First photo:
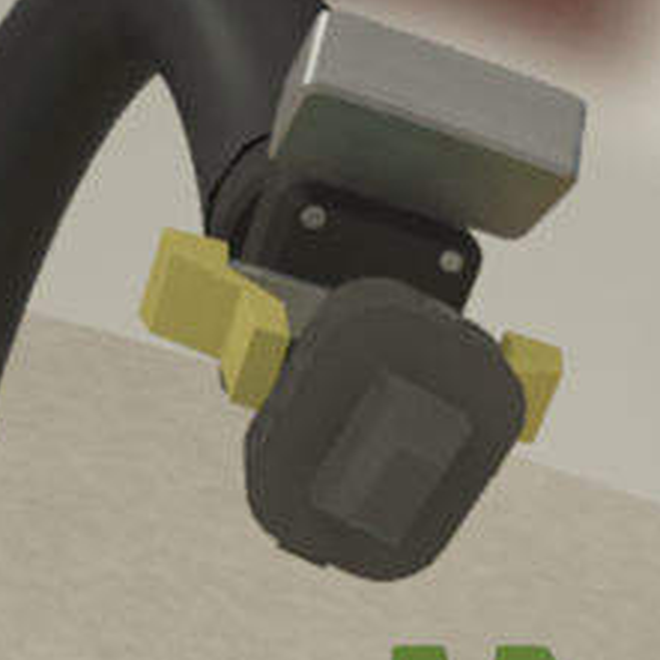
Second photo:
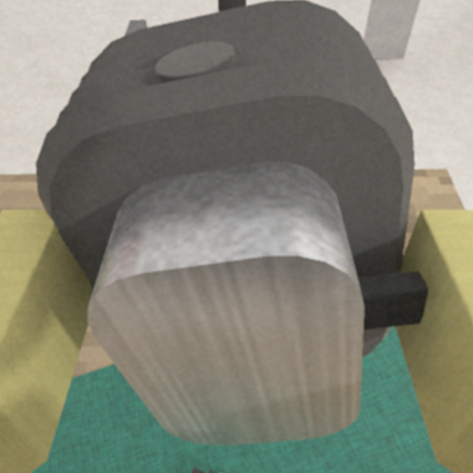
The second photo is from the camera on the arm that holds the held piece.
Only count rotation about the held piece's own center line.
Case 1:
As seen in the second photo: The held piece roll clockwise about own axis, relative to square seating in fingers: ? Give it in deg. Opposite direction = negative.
-11

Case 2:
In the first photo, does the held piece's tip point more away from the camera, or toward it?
toward

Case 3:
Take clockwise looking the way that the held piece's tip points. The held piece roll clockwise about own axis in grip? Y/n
no

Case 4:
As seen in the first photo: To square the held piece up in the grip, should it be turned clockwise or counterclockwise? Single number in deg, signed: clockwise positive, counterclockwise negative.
-11
